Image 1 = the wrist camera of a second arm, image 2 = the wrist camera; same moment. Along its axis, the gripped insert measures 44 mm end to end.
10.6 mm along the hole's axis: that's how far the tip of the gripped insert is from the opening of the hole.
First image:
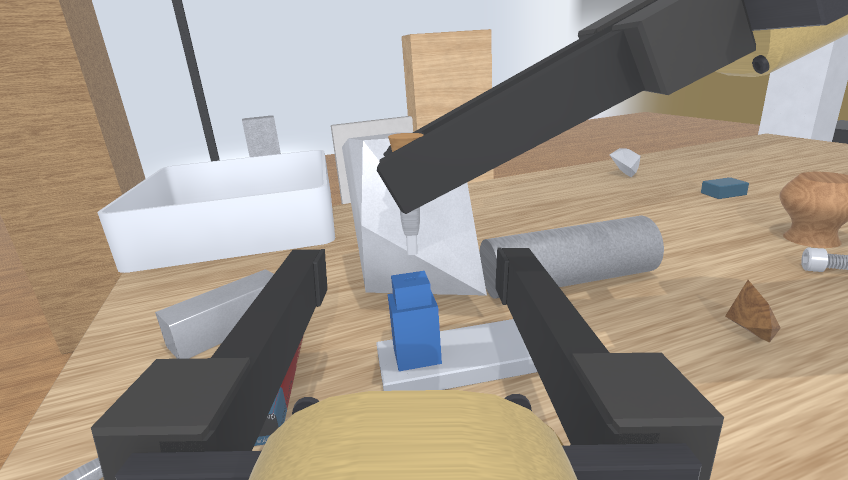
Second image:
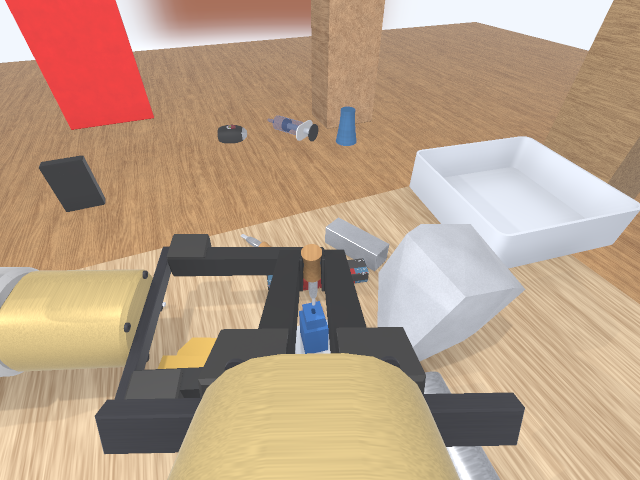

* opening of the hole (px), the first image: (410, 279)
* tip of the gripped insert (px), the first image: (412, 253)
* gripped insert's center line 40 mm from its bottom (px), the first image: (406, 146)
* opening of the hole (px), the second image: (313, 311)
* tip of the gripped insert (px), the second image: (313, 303)
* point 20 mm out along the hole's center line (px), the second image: (313, 290)
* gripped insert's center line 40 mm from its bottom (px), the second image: (311, 257)
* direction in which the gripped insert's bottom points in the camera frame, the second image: [0.01, 0.72, 0.69]
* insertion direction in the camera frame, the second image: [-0.01, 0.74, 0.67]
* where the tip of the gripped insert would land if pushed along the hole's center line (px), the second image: (313, 313)
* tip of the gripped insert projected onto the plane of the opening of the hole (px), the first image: (414, 278)
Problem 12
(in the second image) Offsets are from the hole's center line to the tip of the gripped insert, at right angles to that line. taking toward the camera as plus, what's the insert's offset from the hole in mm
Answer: +1.7 mm
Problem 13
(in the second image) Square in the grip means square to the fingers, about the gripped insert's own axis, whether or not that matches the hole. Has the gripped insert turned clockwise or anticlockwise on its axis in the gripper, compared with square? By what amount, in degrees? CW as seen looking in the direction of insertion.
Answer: Can't tell exactly from this view: somewhere between 18° clockwise and 19° anticlockwise. A closer look or another angle would help.
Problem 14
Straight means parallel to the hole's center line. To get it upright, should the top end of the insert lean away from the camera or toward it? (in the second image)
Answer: away
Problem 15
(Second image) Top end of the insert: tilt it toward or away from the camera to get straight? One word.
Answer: away
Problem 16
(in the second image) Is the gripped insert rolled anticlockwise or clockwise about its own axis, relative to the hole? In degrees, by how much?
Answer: Hard to tell from this view: probably between 32° clockwise and 6° anticlockwise. I'd look again from closer, or from another side.
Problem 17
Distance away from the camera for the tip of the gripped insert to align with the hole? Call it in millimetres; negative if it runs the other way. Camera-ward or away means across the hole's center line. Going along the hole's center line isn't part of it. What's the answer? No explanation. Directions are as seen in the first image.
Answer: 0.0
